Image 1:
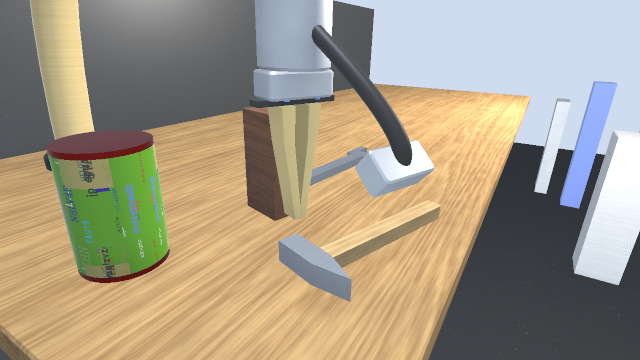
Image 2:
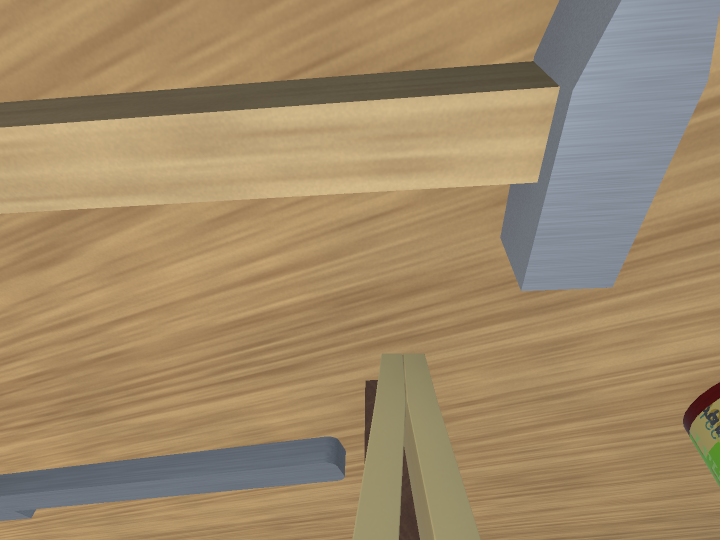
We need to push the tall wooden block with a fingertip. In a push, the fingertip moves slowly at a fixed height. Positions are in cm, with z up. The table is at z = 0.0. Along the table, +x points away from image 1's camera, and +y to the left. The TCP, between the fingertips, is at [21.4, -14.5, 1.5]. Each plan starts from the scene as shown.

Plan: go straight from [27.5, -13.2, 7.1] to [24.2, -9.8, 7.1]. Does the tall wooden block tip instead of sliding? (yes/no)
yes

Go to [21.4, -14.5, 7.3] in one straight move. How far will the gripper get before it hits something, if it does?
All the way

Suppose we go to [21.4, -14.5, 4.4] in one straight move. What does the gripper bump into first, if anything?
Nothing

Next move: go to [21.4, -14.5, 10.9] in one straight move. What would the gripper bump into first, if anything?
Nothing
